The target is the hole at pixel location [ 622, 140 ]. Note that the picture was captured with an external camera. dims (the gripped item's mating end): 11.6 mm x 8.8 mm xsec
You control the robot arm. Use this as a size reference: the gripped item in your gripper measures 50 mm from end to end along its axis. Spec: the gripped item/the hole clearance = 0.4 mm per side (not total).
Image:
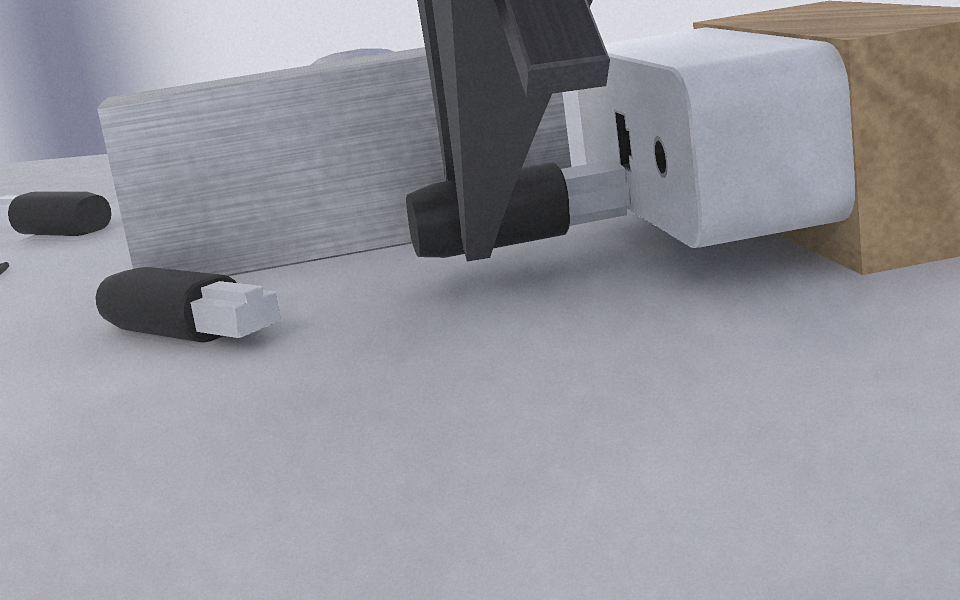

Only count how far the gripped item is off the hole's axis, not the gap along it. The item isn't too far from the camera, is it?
Yes, it is.
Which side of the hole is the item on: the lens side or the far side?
the far side
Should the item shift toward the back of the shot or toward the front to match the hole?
Toward the front
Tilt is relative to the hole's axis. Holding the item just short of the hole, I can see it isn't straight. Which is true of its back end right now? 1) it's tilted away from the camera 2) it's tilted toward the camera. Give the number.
2
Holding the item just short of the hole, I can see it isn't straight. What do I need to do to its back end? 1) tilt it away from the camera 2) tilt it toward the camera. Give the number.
1
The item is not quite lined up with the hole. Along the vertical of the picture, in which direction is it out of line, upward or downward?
Downward
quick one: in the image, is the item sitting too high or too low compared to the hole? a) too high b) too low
b
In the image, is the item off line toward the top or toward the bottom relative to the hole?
Toward the bottom
